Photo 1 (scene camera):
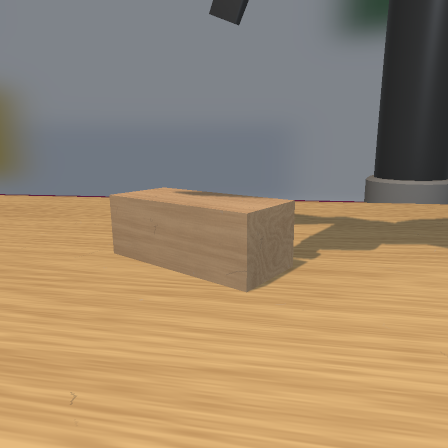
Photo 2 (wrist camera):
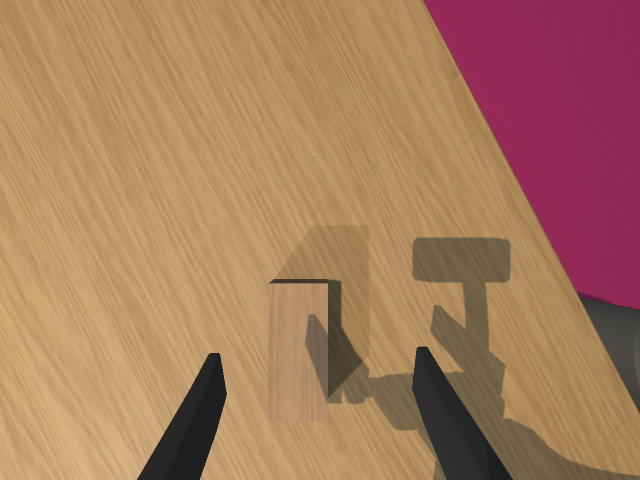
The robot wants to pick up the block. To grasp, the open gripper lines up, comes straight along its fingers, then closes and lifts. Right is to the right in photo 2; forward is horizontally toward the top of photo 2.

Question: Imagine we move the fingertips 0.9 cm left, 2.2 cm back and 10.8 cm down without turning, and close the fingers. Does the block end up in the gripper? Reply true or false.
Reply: true

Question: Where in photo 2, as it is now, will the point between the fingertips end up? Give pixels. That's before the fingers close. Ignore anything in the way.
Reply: (304, 348)

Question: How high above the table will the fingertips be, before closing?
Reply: 2.2 cm
